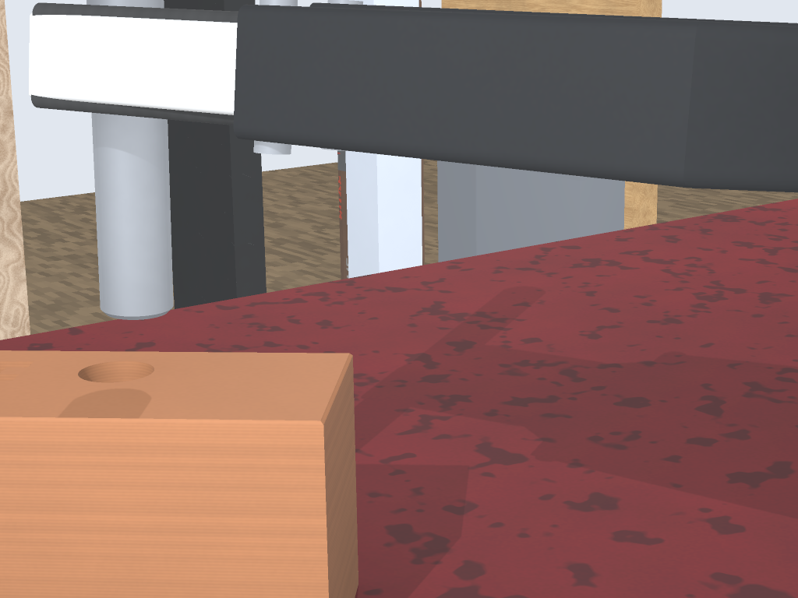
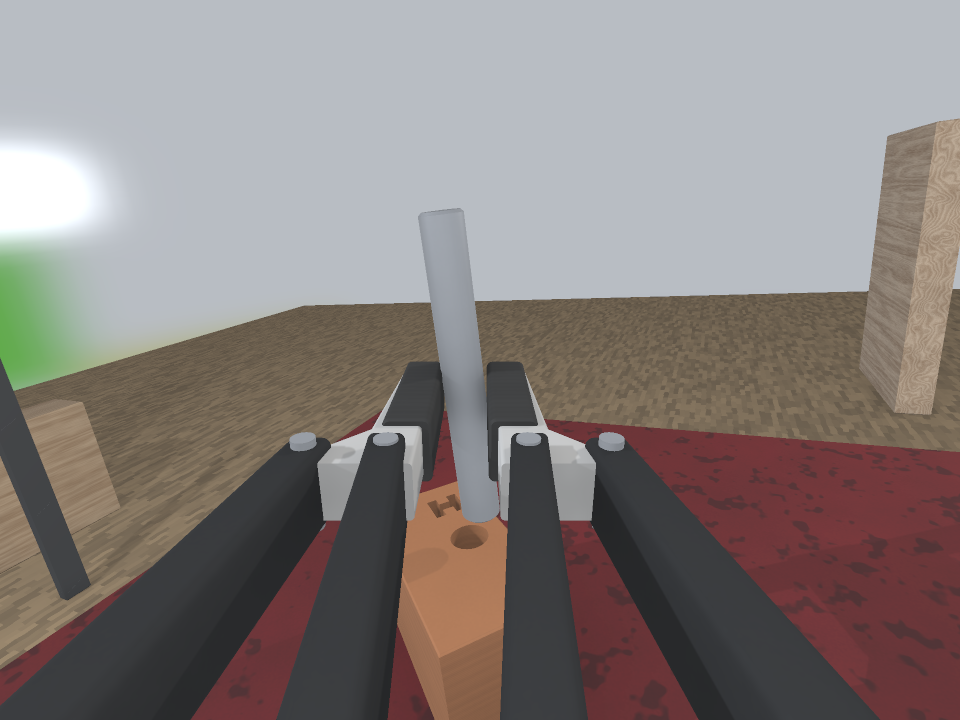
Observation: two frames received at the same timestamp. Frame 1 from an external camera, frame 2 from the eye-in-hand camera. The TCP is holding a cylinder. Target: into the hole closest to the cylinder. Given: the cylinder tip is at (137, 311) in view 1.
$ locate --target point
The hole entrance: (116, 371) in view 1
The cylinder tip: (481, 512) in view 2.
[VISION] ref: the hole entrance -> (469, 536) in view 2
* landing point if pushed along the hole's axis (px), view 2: (484, 537)
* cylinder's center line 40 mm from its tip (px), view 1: (127, 54)
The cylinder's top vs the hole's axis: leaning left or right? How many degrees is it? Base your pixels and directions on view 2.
left, 1°
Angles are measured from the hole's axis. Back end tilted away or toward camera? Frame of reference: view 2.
toward
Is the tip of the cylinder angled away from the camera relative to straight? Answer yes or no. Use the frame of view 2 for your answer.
yes
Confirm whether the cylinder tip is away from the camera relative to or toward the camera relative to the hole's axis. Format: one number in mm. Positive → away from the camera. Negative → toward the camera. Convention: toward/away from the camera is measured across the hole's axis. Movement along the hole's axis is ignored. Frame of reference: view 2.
-1.4
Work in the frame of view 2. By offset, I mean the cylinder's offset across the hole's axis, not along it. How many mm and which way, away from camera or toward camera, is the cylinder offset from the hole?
1.4 mm toward the camera.
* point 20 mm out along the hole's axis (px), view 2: (462, 479)
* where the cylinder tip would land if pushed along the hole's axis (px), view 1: (140, 365)
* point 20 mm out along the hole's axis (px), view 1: (108, 246)
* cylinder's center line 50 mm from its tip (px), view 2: (459, 355)
